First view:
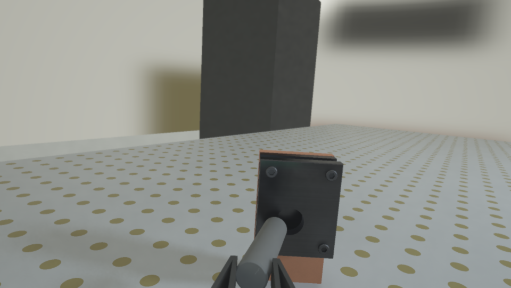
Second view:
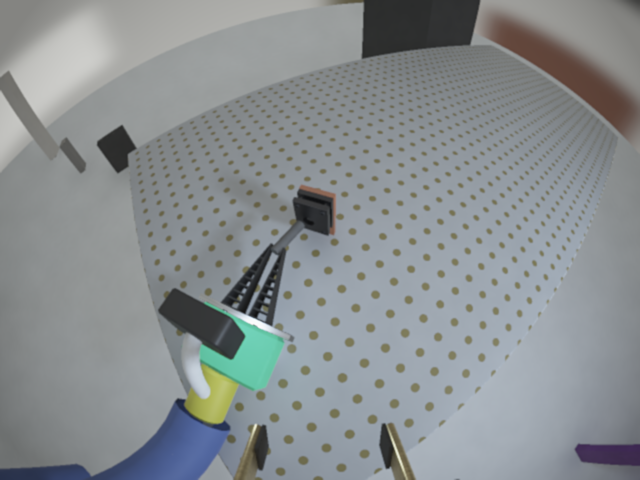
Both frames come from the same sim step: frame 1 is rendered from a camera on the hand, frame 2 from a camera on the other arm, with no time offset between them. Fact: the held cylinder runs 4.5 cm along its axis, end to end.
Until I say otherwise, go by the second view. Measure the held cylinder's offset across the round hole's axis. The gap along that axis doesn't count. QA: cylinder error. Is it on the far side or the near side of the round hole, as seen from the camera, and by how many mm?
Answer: Far side, 3.8 mm
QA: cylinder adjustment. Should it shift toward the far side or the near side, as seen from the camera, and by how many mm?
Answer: Near side, 3.8 mm
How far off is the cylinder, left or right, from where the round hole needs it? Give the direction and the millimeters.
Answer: 6.2 mm left
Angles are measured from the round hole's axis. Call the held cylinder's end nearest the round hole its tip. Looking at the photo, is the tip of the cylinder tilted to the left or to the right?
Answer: To the right.
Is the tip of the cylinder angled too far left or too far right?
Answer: Too far right
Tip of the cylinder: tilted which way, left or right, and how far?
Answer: 14° to the right
